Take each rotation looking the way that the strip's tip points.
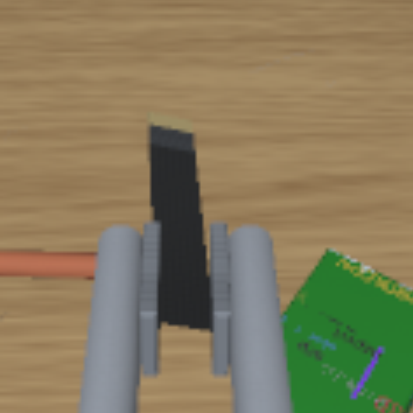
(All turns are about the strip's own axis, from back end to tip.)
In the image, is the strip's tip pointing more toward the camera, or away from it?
away
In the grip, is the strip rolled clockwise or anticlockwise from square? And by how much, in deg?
clockwise, 16°
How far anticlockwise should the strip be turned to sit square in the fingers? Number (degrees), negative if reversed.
16
